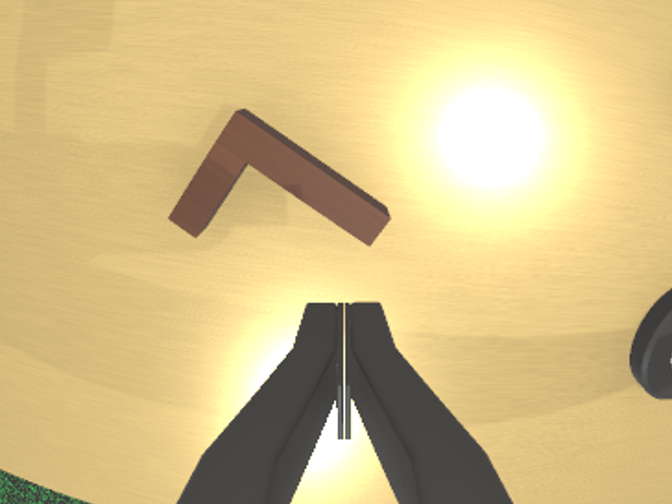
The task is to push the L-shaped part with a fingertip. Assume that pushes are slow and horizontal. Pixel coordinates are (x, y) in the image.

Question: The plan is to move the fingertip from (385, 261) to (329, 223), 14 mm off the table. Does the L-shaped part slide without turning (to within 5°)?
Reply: Yes
